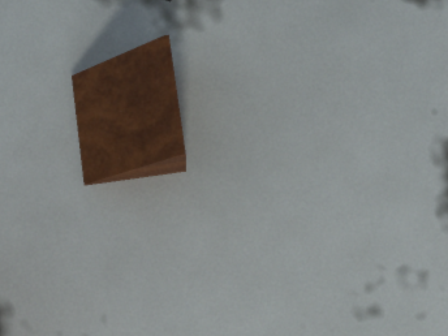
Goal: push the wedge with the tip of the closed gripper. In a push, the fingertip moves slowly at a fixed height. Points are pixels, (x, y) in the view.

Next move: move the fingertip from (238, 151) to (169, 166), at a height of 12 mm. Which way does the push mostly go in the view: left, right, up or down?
left

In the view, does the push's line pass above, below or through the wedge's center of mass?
Below it

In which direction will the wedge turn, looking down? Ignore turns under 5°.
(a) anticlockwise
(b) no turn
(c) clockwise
c
